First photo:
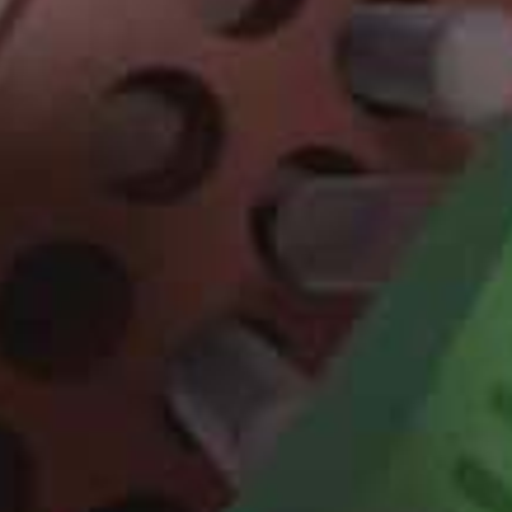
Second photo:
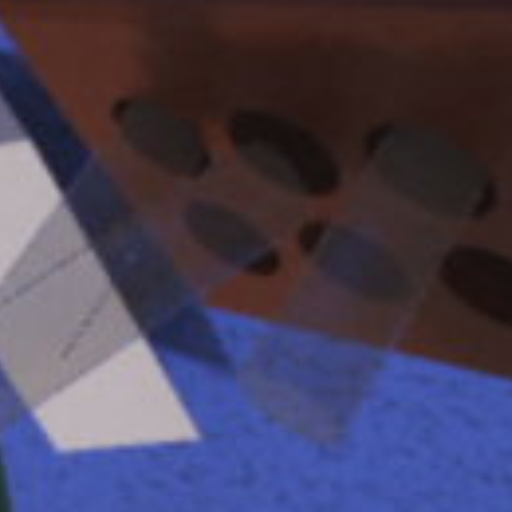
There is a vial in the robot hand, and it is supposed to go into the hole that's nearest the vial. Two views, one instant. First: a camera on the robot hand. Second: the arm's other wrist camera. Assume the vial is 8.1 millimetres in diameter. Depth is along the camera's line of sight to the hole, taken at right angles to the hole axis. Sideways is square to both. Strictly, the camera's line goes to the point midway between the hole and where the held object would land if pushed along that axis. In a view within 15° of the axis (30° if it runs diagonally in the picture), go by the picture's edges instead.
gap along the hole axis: 3 mm

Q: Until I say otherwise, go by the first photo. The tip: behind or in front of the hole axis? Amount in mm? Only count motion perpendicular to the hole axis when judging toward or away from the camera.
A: 0 mm
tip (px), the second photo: (278, 181)
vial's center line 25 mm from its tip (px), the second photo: (37, 341)

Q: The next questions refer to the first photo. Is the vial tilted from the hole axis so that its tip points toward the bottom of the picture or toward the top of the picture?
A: down

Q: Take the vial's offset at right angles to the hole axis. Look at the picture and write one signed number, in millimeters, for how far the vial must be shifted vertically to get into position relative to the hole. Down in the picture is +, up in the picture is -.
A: -1 mm

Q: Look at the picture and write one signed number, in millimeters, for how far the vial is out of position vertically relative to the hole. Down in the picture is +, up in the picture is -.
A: +1 mm
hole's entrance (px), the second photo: (282, 153)
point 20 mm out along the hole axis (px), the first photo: (386, 249)
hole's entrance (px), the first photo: (314, 213)
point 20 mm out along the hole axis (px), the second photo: (161, 338)
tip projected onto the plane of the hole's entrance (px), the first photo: (305, 228)
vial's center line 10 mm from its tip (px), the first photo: (390, 233)
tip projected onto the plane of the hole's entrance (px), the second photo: (295, 156)

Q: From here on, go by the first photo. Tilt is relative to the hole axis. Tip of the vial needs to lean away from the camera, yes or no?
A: Yes
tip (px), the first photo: (314, 233)

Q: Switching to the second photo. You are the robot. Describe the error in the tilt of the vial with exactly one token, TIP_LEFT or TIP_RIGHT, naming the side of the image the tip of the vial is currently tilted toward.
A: TIP_RIGHT

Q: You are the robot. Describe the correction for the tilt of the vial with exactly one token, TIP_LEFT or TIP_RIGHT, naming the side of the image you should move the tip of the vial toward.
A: TIP_LEFT
